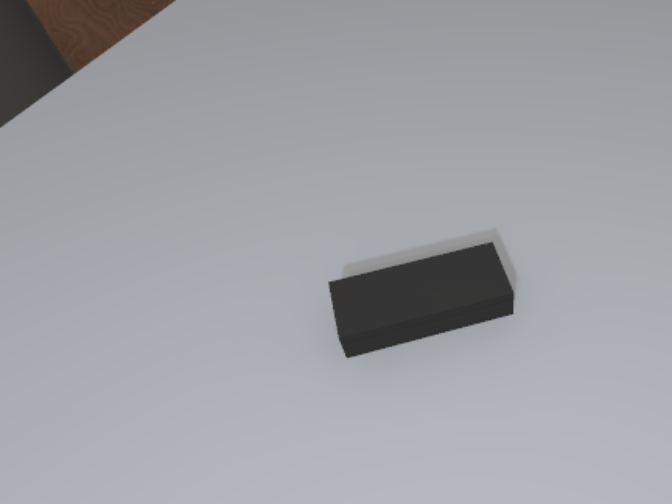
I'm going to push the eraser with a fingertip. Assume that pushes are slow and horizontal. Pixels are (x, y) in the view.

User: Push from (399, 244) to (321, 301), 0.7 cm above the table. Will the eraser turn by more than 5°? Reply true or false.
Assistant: true
